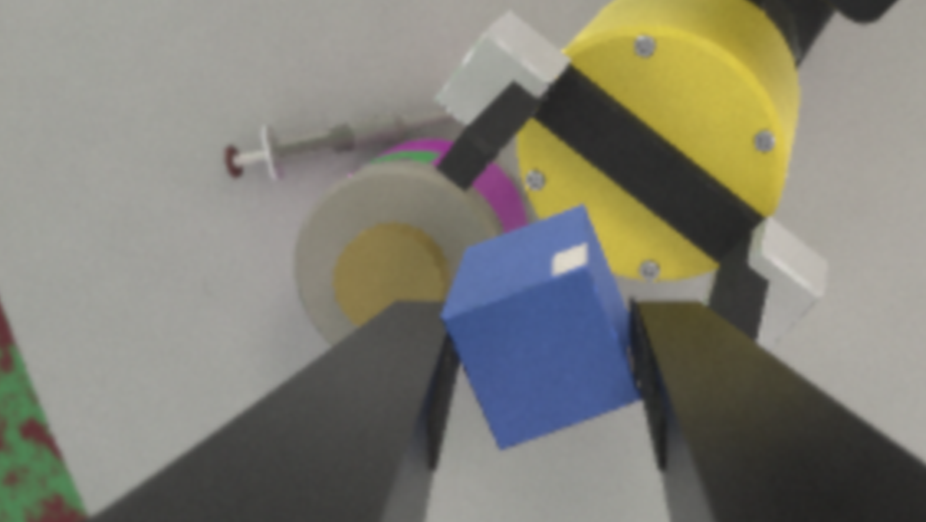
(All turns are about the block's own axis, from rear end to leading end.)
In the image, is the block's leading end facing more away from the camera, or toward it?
away
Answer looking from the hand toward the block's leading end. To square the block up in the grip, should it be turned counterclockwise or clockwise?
clockwise
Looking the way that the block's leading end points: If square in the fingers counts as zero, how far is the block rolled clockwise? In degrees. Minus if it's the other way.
-21.6
